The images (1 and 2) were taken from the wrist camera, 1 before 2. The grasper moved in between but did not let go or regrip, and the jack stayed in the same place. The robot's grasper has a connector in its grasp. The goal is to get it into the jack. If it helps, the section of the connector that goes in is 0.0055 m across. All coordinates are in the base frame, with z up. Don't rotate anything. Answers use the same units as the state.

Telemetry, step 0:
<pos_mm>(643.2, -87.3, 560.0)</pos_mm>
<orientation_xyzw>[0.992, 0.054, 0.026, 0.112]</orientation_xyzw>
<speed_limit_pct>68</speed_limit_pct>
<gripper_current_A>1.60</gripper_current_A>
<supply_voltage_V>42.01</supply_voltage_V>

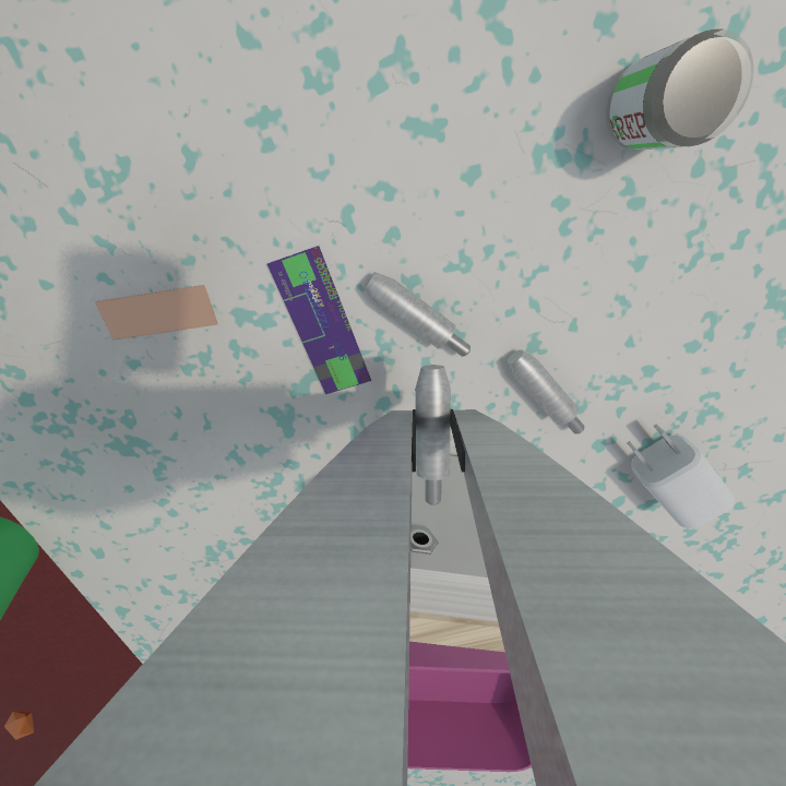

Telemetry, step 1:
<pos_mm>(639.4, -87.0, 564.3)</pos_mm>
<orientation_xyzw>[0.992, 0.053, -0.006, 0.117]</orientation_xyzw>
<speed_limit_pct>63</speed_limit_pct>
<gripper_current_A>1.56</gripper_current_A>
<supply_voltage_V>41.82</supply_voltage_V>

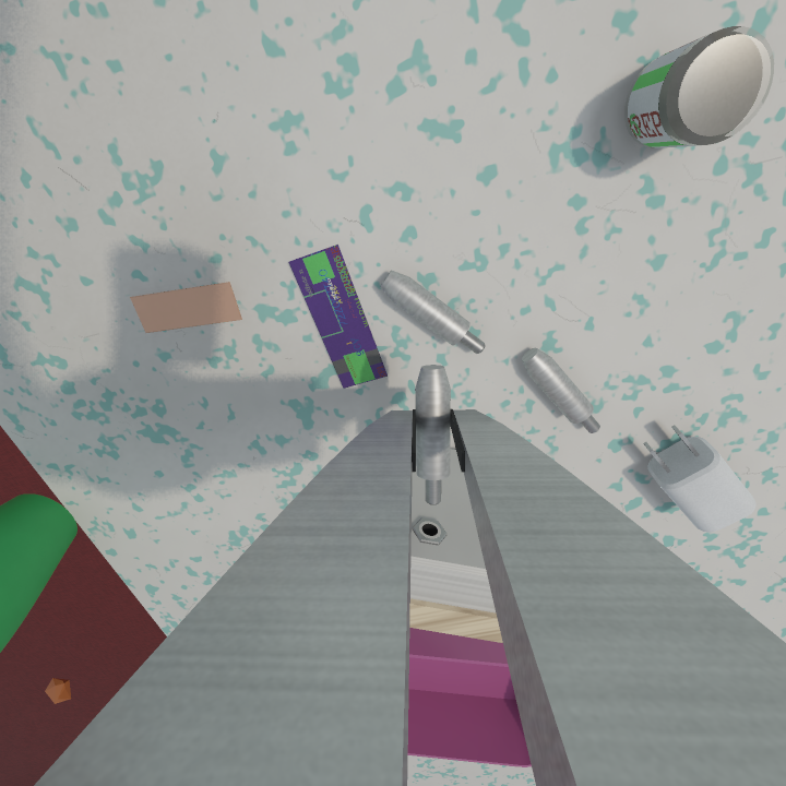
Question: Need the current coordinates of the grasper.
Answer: (639.4, -87.0, 564.3)
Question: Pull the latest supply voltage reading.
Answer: 41.82 V
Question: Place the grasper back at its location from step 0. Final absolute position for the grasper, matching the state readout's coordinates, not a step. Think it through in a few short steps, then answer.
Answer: Now at (639.4, -87.0, 564.3)
Move by (3.8, -0.3, -4.3)
x: 639.4 + 3.8 = 643.2
y: -87.0 - 0.3 = -87.3
z: 564.3 - 4.3 = 560.0
=> (643.2, -87.3, 560.0)
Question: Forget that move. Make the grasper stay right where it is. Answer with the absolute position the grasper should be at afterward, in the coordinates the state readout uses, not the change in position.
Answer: (639.4, -87.0, 564.3)
